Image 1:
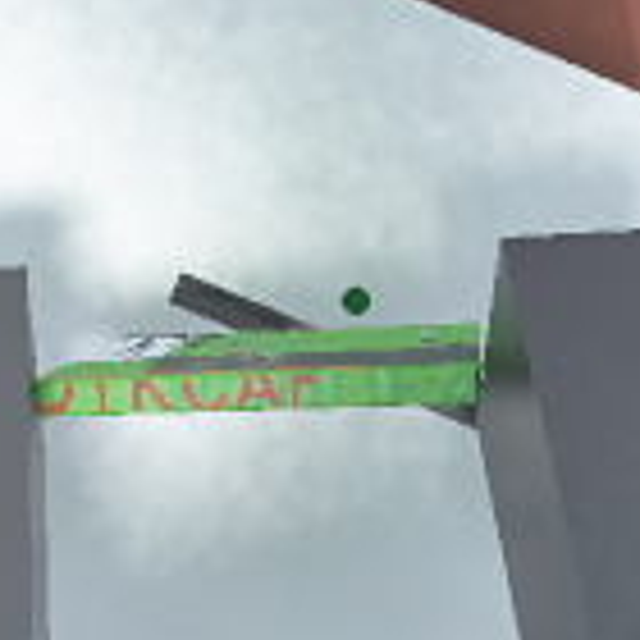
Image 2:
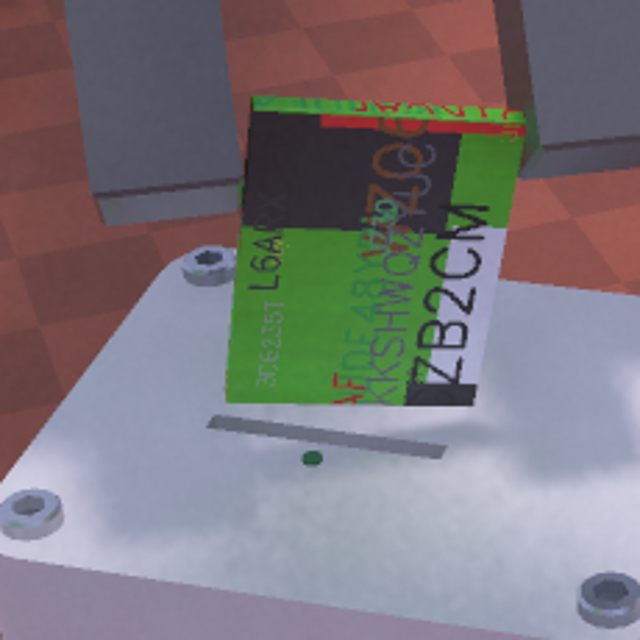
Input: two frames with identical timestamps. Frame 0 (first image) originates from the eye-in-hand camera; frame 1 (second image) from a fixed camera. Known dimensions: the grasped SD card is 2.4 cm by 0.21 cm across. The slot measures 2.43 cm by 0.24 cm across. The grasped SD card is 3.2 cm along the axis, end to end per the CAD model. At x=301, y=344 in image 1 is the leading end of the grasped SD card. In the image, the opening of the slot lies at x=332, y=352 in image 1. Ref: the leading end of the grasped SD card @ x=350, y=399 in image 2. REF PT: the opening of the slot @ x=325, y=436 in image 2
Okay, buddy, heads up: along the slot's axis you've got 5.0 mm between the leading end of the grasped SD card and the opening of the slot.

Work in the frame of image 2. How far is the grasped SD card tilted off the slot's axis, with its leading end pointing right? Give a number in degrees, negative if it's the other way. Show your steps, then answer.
Leading end at x=350, y=399
30 mm back along its center line: x=388, y=128
If it were straight, that would be at x=323, y=115
The difference has a component of 63.3 px right
At about 11.46 px/mm, that's 63.3 / 11.46 = 5.5 mm
Its tail end leans asin(5.5 / 30) = 11° that way, so its leading end points left
=> -11

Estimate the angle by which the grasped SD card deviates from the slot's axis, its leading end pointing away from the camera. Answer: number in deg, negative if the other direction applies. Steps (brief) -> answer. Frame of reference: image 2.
If it were straight, the grasped SD card would be seen about 56° from end-on
It's seen about 53° from end-on
Its tail end leans 56 - 53 = 3° closer to the camera, so its leading end points farther from the camera
=> 3

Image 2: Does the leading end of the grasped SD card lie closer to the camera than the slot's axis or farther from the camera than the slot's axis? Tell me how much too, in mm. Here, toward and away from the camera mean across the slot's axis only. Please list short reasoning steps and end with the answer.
Leading end at x=350, y=399, slot at x=325, y=436
Gap along the axis ≈ 5.0 mm
Pushed straight in, it lands at x=354, y=441
Its miss has a component of 7.4 px closer to the camera
Scale that way ≈ 5.86 px/mm
Offset = 7.4 / 5.86 = 1.3 mm
=> Closer, 1.3 mm

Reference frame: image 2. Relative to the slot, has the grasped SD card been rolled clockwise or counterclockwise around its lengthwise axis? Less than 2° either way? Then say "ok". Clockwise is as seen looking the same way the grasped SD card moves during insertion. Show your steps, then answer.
Across its leading end, its midline runs from x=225, y=397 to x=471, y=401
Matched to the slot, that would run from x=232, y=364 to x=468, y=435
So it's rolled about 26° counterclockwise
=> Counterclockwise

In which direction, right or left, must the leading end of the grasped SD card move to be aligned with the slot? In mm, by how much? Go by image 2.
Left, 2.7 mm

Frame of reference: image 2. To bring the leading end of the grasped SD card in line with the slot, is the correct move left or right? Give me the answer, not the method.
Left
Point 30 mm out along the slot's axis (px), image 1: x=392, y=434
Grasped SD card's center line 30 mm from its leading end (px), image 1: x=255, y=387
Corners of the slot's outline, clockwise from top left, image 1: x=180, y=271, x=496, y=401, x=481, y=431, x=167, y=302
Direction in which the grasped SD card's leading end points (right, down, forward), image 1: [0.20, -0.12, 0.97]
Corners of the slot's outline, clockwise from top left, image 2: x=214, y=414, x=448, y=445, x=440, y=459, x=205, y=427
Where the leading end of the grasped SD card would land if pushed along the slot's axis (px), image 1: x=294, y=334

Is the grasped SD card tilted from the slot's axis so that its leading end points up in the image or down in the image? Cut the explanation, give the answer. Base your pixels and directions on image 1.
Down
